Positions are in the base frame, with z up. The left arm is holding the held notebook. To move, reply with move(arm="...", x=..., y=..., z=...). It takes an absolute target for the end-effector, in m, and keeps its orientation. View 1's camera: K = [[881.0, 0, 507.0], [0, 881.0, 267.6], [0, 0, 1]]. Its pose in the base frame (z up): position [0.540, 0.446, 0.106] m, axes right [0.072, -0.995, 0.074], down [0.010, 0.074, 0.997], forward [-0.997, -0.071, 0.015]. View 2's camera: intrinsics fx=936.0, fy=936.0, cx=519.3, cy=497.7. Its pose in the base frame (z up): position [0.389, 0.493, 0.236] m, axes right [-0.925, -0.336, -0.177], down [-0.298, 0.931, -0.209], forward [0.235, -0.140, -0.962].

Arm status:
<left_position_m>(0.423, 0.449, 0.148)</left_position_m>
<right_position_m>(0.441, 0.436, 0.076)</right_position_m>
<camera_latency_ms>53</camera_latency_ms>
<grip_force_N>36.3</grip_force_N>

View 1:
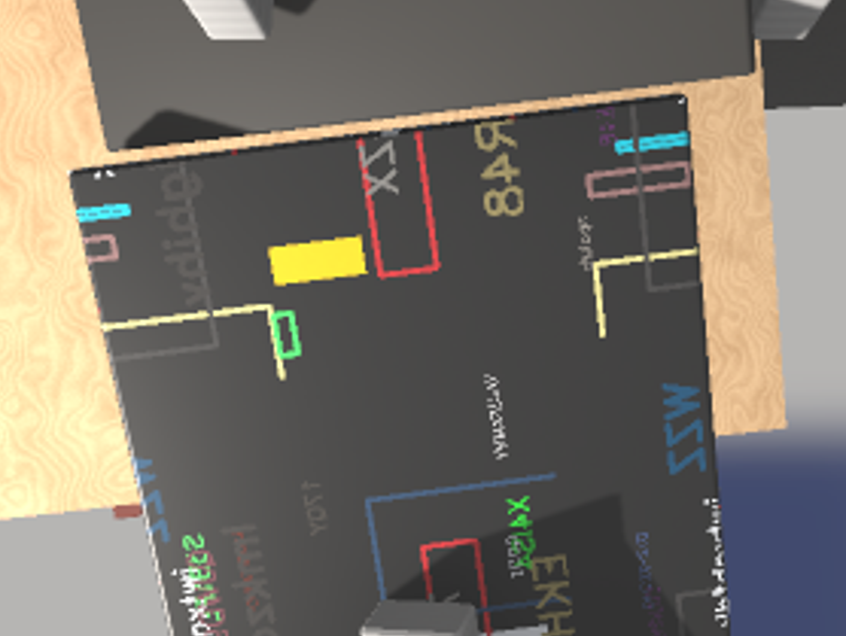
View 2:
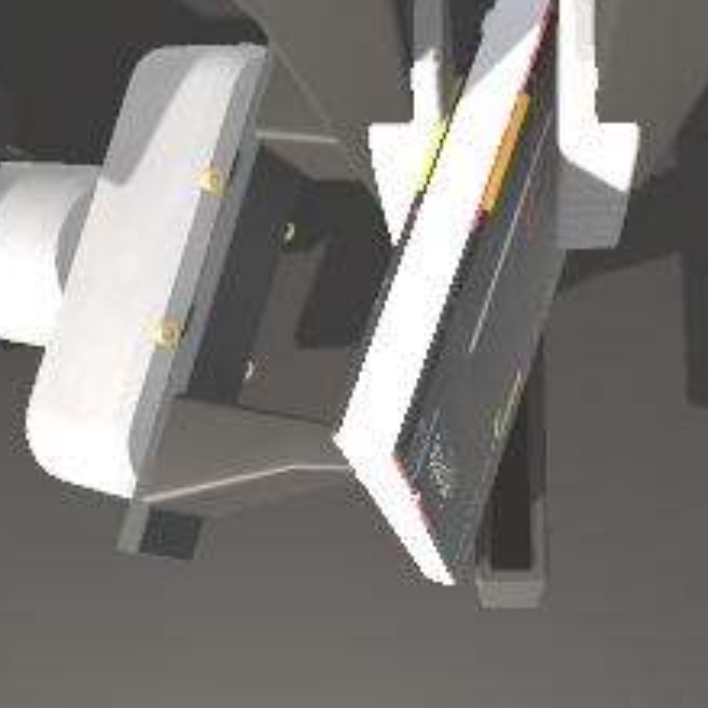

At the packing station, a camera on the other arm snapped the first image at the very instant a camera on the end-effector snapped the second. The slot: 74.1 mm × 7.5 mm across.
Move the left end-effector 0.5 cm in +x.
move(arm="left", x=0.428, y=0.449, z=0.148)
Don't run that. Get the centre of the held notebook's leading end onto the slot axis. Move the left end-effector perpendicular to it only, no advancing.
move(arm="left", x=0.424, y=0.445, z=0.148)
